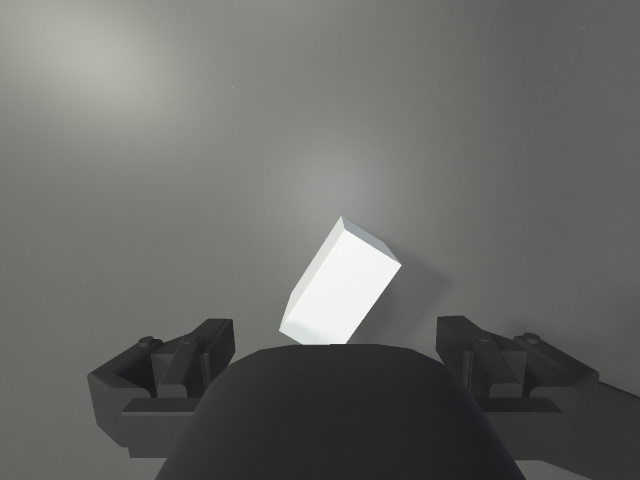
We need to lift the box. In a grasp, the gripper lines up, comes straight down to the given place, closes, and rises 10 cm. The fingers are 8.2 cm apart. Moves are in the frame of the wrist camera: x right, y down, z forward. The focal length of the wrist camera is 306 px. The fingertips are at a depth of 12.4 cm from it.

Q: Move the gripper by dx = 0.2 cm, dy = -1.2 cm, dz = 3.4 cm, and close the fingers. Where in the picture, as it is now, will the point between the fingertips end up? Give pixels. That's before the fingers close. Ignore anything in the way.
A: (334, 291)

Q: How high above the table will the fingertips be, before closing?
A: 4.0 cm

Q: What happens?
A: It's held firmly, and lifts cleanly.
